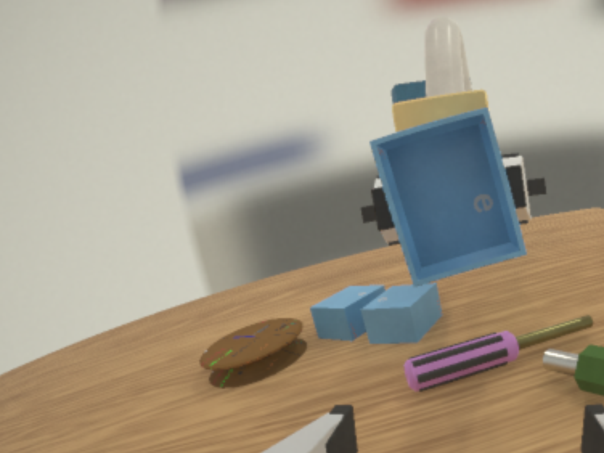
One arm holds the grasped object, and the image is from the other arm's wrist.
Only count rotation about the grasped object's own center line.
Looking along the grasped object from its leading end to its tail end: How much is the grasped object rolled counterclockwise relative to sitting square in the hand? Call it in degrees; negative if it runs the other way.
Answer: 7
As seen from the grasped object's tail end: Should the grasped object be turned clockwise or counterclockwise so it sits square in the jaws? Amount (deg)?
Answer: 7 degrees counterclockwise
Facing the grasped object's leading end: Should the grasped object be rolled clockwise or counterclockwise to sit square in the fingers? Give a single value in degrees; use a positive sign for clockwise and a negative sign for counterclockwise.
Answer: 7
